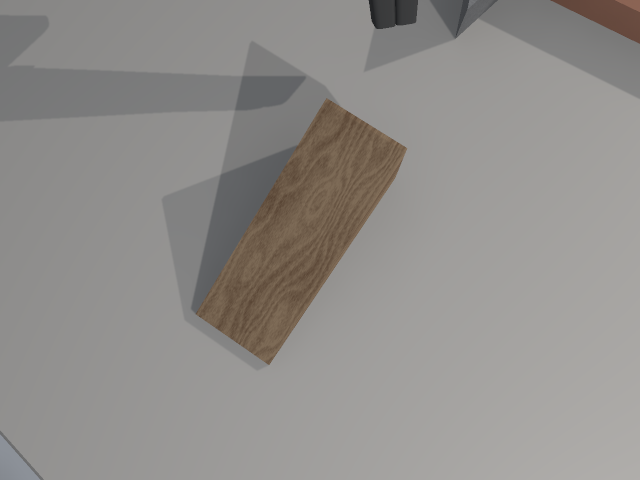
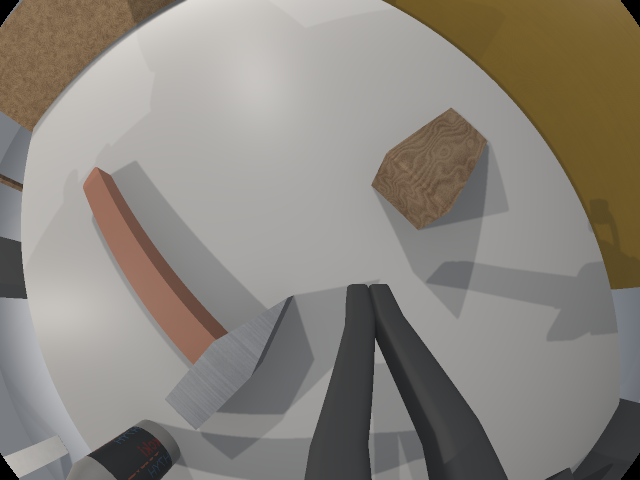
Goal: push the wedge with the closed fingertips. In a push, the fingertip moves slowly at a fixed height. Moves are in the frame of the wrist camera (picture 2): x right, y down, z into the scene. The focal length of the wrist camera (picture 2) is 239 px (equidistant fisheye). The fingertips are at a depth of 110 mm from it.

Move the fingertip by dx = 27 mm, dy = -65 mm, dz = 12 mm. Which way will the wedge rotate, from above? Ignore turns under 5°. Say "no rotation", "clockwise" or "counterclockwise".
clockwise

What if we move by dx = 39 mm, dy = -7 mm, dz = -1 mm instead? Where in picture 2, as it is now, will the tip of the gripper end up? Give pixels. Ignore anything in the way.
(441, 278)

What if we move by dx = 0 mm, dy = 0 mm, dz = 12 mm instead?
(362, 290)

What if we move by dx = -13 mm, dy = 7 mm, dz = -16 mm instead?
(342, 319)

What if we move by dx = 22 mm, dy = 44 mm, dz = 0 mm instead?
(402, 371)

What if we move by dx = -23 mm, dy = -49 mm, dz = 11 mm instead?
(319, 196)
